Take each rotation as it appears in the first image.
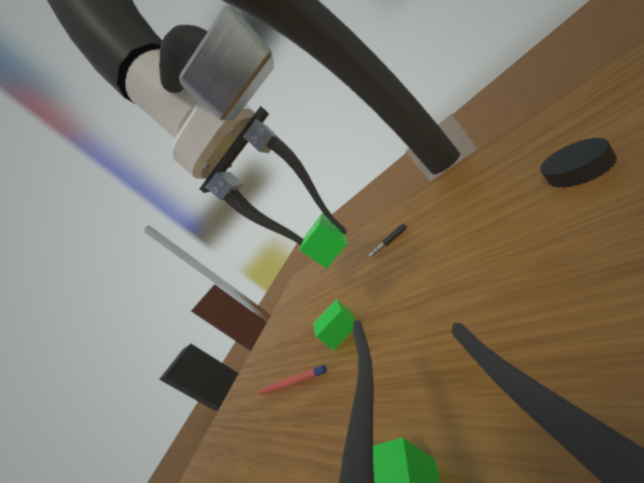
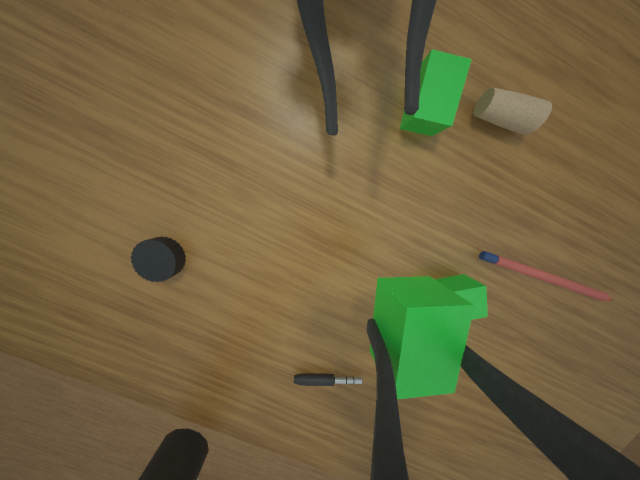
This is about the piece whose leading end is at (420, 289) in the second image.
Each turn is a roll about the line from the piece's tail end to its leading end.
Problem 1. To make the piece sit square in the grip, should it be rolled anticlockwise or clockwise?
Clockwise

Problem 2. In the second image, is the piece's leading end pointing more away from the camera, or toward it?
Toward
